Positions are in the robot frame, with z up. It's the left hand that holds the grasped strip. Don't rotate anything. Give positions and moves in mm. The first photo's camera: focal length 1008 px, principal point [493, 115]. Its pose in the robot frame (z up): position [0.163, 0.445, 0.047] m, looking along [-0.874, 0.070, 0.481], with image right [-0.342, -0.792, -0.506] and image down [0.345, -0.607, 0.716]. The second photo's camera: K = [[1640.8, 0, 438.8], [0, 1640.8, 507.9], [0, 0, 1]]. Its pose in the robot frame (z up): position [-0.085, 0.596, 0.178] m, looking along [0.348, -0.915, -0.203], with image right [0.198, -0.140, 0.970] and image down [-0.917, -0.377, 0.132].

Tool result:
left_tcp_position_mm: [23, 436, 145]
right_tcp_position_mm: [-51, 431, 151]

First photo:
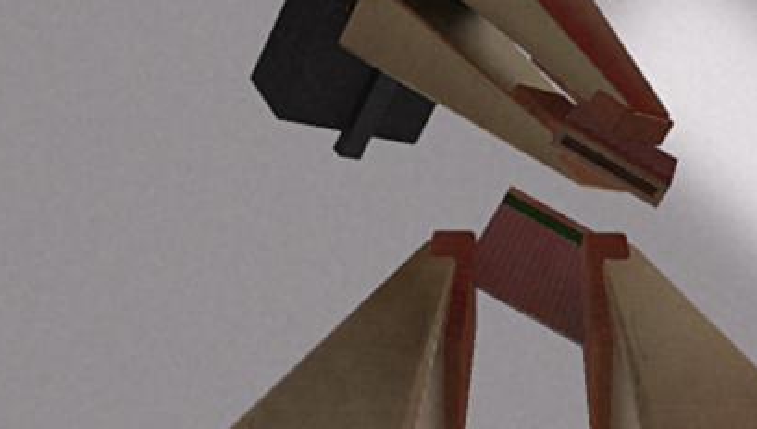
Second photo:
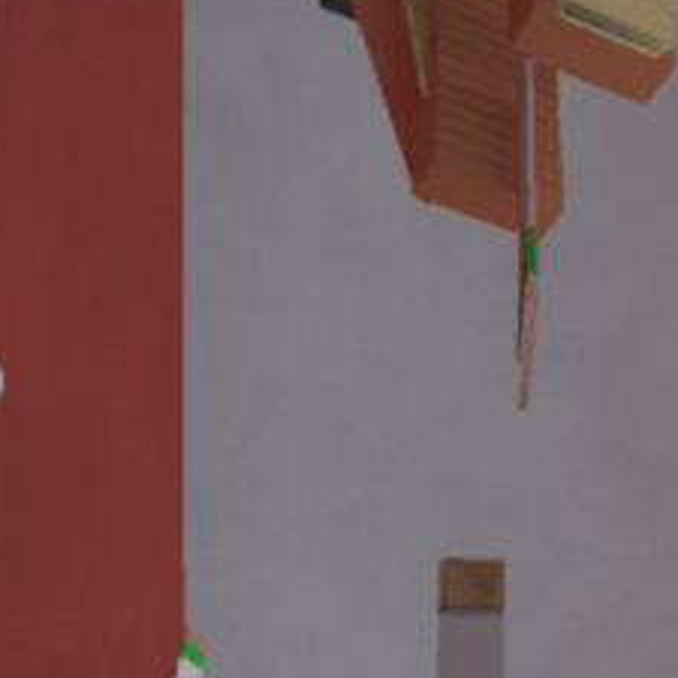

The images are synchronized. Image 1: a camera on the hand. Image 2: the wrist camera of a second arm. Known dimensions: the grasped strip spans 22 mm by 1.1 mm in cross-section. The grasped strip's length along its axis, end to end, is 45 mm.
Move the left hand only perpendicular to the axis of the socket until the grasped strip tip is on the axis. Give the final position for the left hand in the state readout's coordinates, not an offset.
[22, 433, 139]
